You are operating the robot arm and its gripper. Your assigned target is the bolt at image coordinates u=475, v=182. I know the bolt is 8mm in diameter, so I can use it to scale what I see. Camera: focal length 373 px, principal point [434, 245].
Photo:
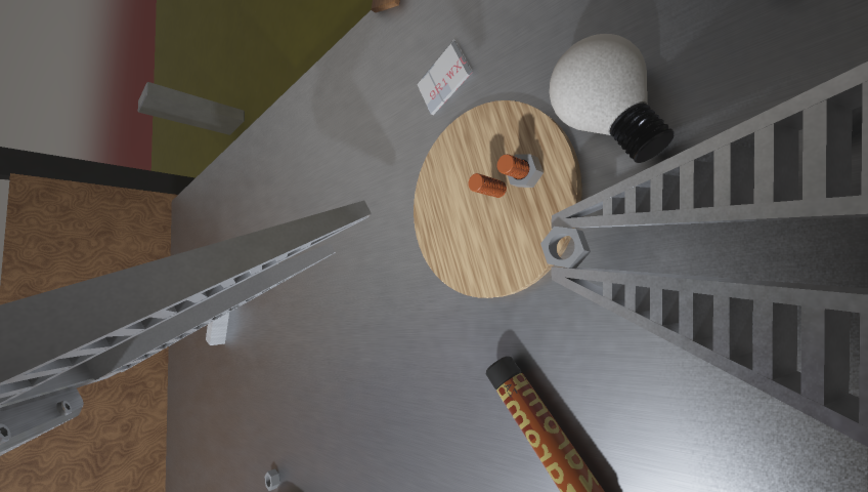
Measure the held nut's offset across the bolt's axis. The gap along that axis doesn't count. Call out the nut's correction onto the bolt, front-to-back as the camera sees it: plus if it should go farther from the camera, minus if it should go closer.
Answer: +47 mm

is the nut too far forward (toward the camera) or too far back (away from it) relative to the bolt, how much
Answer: too far forward, 47 mm

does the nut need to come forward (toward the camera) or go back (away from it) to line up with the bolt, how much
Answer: back, 47 mm

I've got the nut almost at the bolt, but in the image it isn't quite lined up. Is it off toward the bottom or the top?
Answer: bottom

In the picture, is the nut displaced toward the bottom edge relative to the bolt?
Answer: Yes
